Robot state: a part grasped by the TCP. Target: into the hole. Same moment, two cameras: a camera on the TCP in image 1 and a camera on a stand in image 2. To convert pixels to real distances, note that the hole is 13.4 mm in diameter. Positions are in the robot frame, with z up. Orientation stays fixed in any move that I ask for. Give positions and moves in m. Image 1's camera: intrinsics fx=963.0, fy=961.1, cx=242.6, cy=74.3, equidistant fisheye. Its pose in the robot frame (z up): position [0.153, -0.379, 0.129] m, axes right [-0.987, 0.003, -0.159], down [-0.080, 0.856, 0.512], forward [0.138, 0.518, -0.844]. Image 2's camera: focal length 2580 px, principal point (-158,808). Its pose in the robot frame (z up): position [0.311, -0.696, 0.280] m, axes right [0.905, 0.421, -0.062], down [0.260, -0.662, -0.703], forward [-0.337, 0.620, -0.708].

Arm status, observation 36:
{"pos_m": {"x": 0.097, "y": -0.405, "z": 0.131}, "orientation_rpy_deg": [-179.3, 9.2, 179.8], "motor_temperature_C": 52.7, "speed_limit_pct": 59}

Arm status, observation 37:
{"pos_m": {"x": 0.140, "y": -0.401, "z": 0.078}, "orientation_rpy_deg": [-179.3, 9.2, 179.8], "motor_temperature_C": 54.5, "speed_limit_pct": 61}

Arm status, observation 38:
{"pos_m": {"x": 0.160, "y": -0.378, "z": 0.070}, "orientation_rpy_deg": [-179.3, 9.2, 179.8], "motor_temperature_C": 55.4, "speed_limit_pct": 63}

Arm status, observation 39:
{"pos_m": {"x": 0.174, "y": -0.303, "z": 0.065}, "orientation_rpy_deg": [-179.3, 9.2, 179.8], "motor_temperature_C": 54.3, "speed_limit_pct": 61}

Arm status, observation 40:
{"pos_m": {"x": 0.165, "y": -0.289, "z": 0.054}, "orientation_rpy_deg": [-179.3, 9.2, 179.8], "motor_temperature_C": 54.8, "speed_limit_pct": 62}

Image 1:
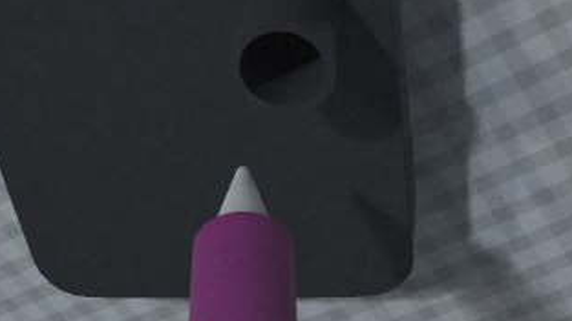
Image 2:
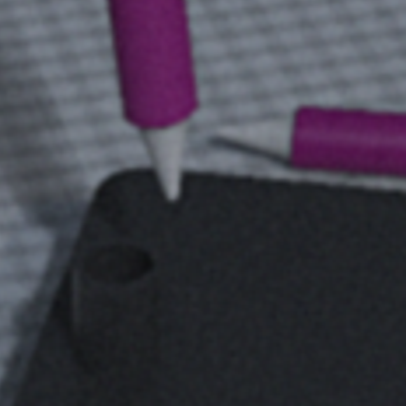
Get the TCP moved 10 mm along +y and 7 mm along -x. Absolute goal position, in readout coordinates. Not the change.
{"x": 0.158, "y": -0.279, "z": 0.054}
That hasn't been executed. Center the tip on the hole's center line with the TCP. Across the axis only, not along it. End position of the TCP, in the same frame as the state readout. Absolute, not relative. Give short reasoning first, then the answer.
Now at {"x": 0.165, "y": -0.289, "z": 0.054}
Move by {"x": -0.005, "y": -0.015, "z": 0.000}
x: 0.165 - 0.005 = 0.160
y: -0.289 - 0.015 = -0.304
z: 0.054 + 0.000 = 0.054
Answer: {"x": 0.160, "y": -0.304, "z": 0.054}
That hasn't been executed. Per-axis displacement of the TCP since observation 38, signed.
{"x": 0.005, "y": 0.089, "z": -0.016}
